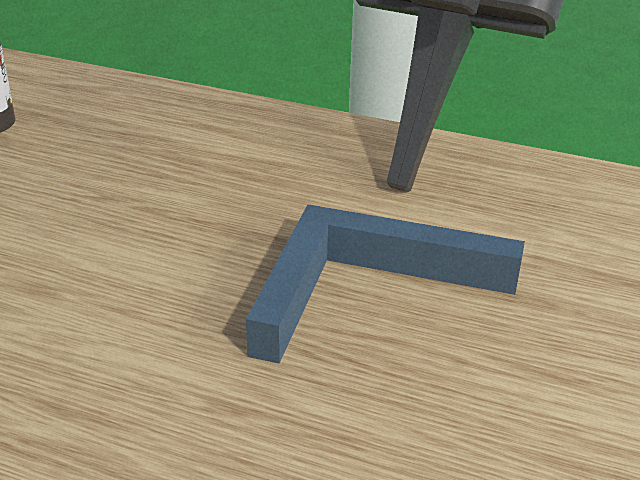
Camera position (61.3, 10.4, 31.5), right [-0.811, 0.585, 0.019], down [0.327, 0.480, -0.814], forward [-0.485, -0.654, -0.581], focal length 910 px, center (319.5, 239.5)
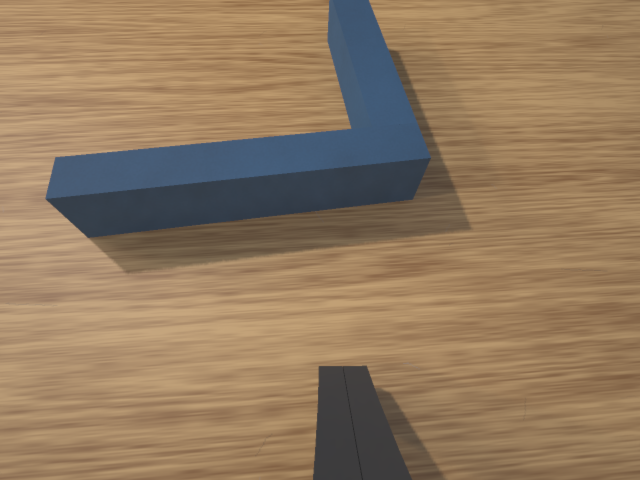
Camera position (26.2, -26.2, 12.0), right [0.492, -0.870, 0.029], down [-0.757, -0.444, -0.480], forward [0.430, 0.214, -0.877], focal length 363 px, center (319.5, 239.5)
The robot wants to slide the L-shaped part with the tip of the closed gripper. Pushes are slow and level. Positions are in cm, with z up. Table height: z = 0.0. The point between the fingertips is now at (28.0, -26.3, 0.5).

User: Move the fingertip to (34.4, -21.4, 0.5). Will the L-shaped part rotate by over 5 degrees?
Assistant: No
